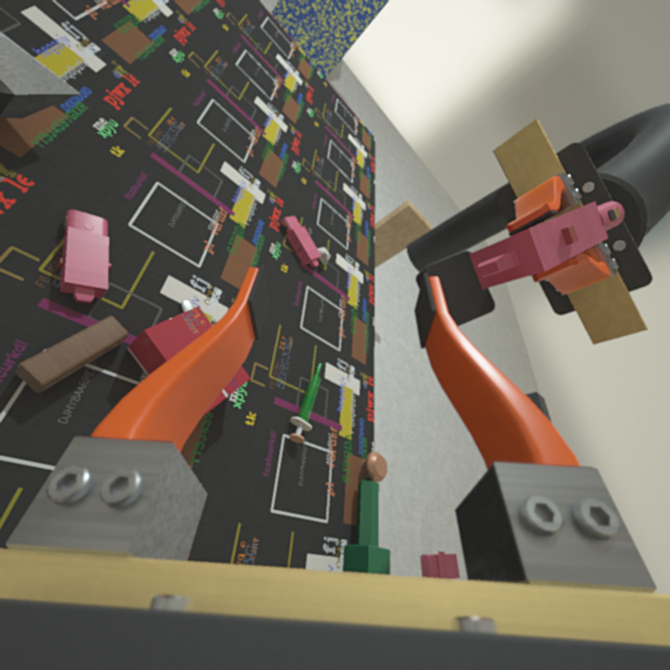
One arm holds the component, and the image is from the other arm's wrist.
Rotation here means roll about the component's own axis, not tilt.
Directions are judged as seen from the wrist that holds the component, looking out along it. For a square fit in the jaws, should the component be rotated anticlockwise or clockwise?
Clockwise
